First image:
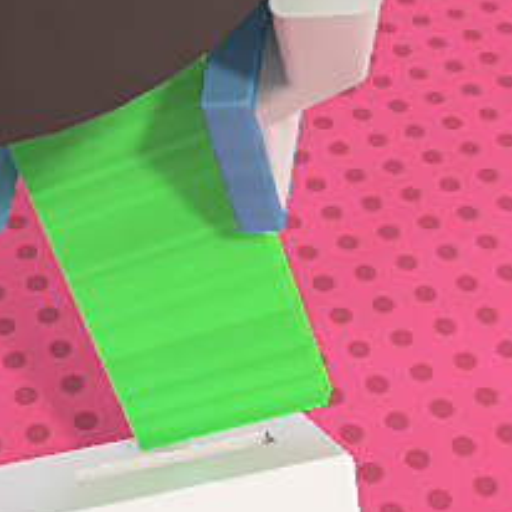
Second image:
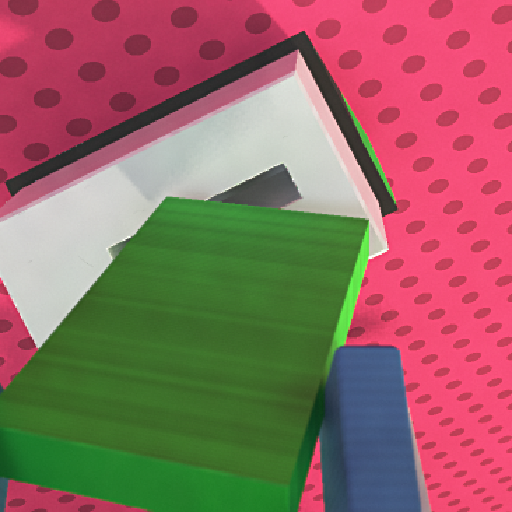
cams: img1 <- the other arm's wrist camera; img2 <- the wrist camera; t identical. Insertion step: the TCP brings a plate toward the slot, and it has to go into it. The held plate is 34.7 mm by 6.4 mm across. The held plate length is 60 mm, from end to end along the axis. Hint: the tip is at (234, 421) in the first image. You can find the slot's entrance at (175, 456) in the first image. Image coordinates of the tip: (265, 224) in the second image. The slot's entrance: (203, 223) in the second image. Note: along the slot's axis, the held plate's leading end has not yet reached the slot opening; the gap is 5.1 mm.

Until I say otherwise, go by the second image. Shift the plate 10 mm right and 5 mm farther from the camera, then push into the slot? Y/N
No. That move goes the wrong way. Swing the plate's rear end 9° right and 10° closer to the camera, pivoting on its tip. Turn it 28° counterclockwise, as seen from its rear end. Move the plate 10 mm left and 5 mm farther from the camera. Then push it straight in.
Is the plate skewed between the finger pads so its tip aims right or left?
Right
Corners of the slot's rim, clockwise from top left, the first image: (76, 470), (266, 431), (275, 441), (79, 482)
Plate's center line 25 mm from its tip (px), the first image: (182, 288)
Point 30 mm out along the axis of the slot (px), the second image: (176, 294)
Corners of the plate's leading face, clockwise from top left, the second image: (167, 195), (369, 218), (369, 255), (168, 230)
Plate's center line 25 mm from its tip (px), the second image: (221, 303)
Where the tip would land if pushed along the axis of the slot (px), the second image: (266, 214)
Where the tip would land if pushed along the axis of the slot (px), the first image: (238, 449)
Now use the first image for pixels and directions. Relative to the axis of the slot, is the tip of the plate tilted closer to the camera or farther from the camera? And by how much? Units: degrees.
4° farther
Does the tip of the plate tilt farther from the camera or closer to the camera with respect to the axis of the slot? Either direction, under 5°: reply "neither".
neither
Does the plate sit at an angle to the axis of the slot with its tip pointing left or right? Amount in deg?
13° right
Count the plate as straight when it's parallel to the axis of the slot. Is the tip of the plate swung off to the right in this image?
Yes.
